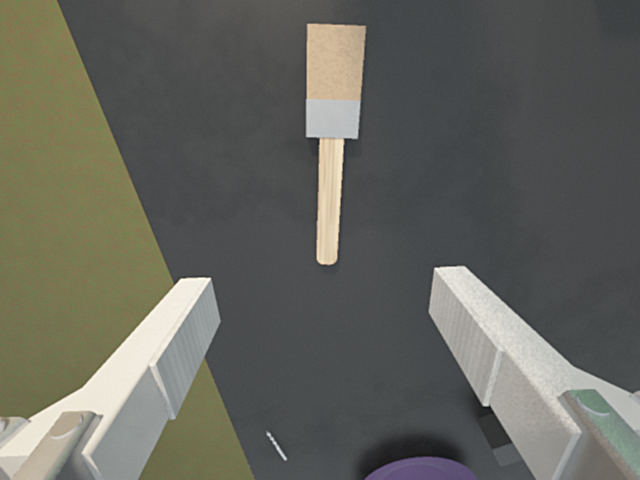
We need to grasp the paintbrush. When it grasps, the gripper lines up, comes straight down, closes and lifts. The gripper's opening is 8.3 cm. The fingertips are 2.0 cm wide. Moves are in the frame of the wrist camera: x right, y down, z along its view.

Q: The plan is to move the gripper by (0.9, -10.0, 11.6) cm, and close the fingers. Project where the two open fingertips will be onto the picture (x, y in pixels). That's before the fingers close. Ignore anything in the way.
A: (280, 143) and (385, 138)

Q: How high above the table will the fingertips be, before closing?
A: 0.5 cm

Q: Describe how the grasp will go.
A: It's held firmly, and lifts cleanly.

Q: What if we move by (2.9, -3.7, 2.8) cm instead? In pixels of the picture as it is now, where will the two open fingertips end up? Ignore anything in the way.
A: (298, 211) and (469, 203)

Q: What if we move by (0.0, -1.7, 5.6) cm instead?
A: (251, 251) and (393, 245)

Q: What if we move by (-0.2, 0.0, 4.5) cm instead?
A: (242, 282) and (394, 275)

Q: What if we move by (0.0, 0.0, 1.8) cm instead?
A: (230, 290) and (415, 282)
